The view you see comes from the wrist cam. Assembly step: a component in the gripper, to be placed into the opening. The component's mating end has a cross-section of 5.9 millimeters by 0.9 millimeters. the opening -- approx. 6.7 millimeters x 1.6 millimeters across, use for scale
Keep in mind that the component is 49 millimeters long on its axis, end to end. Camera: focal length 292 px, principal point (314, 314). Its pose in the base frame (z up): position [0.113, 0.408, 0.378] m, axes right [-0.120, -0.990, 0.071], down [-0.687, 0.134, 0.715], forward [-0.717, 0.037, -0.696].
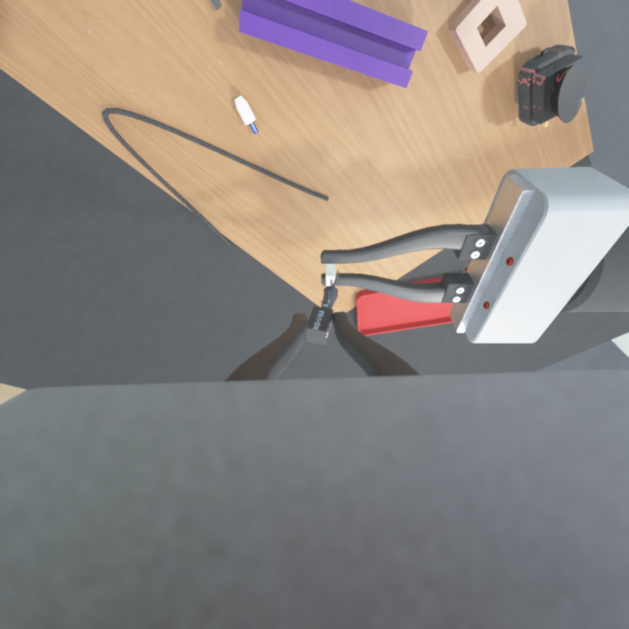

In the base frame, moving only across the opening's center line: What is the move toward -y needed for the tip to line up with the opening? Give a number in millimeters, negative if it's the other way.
-4.6
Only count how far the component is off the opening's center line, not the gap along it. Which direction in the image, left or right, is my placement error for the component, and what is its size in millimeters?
Right, 4.6 mm
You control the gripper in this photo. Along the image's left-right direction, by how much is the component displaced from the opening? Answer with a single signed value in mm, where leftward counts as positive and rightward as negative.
-4.6 mm
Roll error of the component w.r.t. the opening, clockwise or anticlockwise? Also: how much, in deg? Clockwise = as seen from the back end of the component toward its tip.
Hard to tell from this view: somewhere between 10° clockwise and 22° anticlockwise. I'd look again from closer, or from another side.
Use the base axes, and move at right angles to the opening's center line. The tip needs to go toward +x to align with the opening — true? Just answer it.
No
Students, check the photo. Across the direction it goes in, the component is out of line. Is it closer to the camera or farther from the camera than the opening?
Closer
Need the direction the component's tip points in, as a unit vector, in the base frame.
[0.02, -0.35, -0.94]
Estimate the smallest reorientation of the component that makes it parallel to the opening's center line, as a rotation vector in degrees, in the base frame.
[17, 2, 0]
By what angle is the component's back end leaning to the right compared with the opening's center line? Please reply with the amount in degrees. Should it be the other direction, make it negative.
-17
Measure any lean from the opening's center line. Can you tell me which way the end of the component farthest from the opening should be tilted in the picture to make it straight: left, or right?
Right
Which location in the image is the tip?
(337, 273)
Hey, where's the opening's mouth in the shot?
(331, 282)
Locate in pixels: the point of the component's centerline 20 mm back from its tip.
(330, 296)
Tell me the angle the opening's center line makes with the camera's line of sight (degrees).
40°
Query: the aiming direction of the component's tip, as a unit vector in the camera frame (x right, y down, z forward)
[0.27, -0.73, 0.62]
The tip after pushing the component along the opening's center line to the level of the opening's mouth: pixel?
(337, 272)
